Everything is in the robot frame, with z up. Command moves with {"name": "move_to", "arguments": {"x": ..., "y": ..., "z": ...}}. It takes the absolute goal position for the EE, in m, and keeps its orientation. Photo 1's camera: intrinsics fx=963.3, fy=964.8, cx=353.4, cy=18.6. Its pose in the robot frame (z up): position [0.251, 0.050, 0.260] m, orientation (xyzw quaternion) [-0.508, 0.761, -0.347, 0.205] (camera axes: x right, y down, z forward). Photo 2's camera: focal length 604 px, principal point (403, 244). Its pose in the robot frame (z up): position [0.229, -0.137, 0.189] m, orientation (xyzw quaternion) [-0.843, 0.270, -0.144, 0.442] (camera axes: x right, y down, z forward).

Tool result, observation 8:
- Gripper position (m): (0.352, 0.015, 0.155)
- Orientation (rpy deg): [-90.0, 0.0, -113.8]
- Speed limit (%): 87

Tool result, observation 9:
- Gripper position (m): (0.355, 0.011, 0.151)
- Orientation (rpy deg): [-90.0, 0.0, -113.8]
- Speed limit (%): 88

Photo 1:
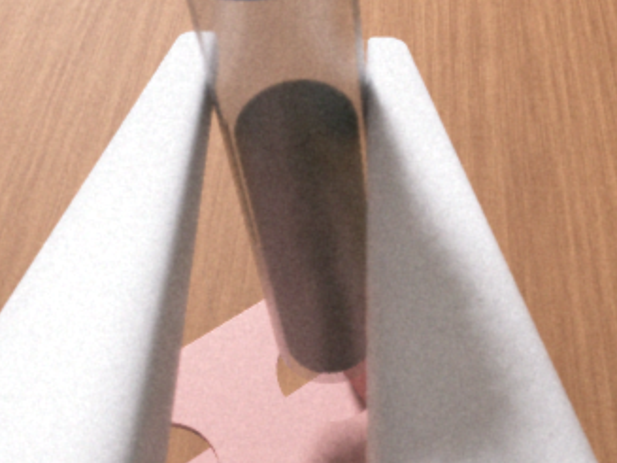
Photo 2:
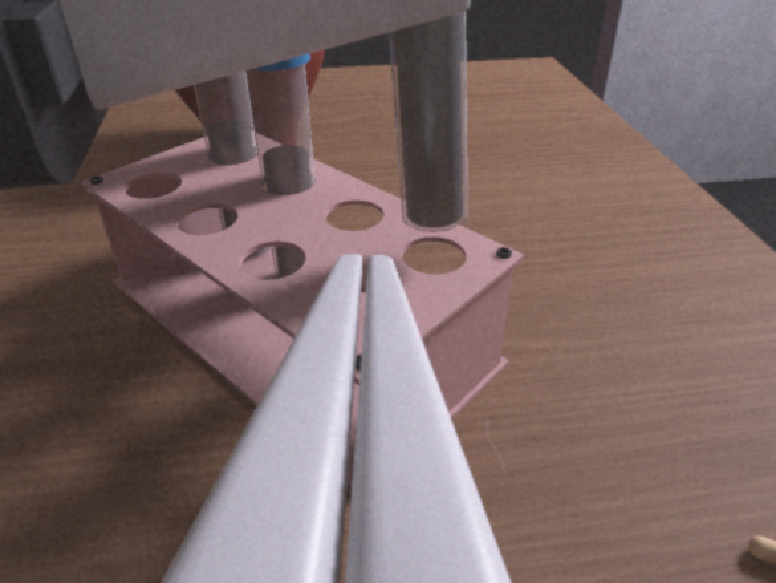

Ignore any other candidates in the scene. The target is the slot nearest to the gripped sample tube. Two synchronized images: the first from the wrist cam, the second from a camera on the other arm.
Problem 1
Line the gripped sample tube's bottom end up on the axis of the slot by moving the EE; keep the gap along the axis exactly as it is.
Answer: {"name": "move_to", "arguments": {"x": 0.355, "y": 0.011, "z": 0.151}}
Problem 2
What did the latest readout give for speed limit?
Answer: 88%
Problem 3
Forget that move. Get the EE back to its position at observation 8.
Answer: {"name": "move_to", "arguments": {"x": 0.352, "y": 0.015, "z": 0.155}}
